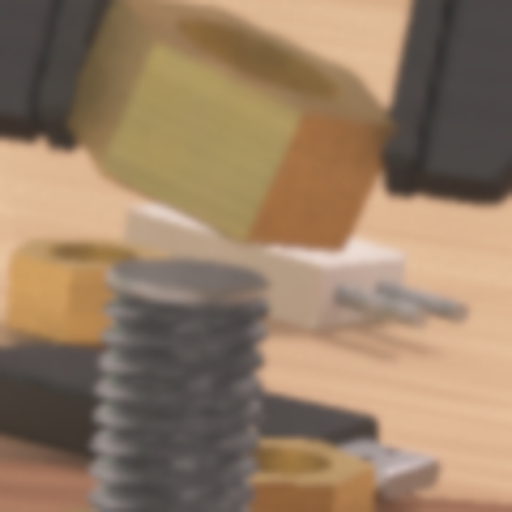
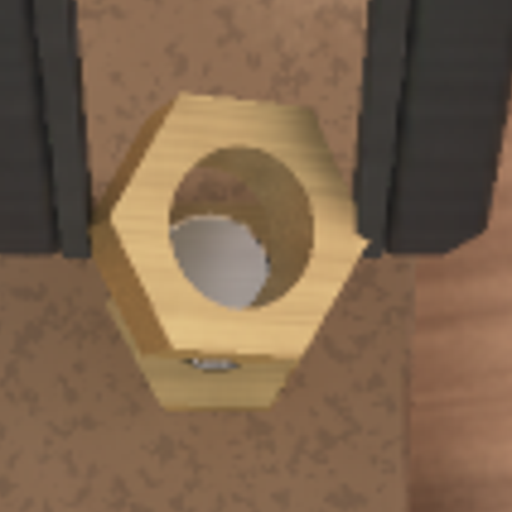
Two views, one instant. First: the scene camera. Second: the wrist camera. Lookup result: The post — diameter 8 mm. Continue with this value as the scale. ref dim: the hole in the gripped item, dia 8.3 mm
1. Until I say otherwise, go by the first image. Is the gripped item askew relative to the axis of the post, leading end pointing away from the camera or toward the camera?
away
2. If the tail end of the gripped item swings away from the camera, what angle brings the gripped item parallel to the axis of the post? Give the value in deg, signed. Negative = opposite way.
5
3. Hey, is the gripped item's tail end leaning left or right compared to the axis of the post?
right
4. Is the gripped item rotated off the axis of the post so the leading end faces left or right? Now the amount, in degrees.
left, 19°
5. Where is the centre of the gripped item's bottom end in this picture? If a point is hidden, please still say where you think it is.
[200, 187]
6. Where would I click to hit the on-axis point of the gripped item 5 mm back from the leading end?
[243, 92]
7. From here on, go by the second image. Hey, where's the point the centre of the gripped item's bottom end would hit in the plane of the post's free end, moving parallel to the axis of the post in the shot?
[207, 254]
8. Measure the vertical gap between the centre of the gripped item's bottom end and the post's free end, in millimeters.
4 mm
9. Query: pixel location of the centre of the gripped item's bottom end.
[205, 244]
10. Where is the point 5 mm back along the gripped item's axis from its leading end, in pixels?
[232, 233]
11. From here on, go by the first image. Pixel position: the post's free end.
[189, 274]
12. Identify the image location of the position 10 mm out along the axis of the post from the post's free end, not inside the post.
[206, 62]
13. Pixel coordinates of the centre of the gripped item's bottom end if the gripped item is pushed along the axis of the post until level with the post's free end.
[194, 267]
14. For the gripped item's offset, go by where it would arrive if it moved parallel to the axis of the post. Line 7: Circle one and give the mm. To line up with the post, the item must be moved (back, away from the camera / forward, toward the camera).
Forward, toward the camera, 2 mm
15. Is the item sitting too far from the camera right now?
Yes
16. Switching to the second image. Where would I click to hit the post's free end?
[208, 281]
